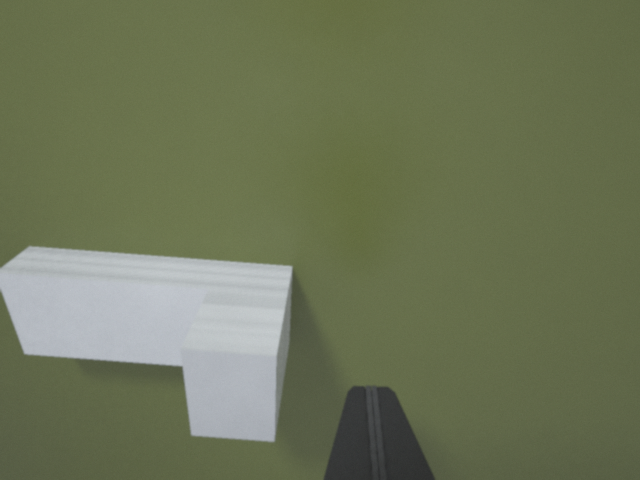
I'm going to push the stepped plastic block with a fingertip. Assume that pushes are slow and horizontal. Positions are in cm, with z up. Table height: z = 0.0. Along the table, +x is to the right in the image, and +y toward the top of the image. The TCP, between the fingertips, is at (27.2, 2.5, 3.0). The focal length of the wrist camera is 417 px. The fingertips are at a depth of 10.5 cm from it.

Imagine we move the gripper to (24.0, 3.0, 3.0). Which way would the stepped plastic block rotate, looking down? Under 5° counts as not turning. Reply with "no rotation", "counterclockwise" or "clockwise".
no rotation

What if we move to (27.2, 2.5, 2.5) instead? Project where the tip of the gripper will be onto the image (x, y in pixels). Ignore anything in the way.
(369, 376)
